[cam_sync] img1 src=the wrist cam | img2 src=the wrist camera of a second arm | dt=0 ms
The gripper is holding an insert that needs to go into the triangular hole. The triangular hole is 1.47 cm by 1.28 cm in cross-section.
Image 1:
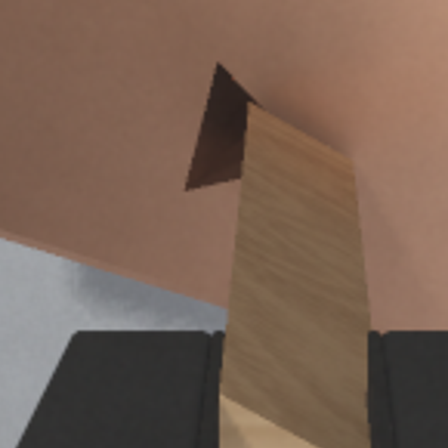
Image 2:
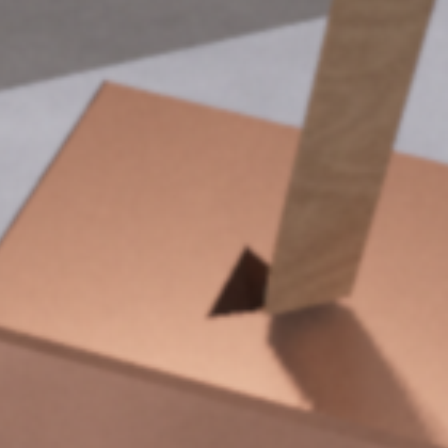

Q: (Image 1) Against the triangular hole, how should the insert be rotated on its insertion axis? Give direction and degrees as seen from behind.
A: Clockwise 15°

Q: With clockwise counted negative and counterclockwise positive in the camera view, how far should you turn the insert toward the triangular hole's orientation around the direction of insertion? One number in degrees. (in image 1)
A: -15°

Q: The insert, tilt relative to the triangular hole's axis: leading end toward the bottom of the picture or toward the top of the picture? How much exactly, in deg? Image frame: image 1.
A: 2° up

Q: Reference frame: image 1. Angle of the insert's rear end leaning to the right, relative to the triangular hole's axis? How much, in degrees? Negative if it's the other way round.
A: 10

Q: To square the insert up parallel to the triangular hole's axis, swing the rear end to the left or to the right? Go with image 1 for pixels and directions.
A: left

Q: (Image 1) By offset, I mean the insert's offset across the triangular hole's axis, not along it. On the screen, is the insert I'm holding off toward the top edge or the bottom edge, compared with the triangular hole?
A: bottom

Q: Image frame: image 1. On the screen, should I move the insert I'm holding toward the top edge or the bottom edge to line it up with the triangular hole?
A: top

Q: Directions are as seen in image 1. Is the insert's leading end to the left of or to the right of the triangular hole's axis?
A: right

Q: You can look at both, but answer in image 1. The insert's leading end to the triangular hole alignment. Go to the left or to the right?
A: left
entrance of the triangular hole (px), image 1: (238, 138)
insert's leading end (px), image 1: (284, 160)
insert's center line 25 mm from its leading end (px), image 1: (282, 225)
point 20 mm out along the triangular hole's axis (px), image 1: (196, 176)
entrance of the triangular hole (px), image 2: (255, 289)
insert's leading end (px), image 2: (296, 285)
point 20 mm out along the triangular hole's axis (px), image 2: (253, 171)
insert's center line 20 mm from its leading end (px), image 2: (324, 174)
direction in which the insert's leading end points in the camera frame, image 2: [-0.17, 0.54, 0.82]
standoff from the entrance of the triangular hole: 0.27 cm
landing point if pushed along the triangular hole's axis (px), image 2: (296, 301)
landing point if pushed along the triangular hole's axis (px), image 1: (288, 155)
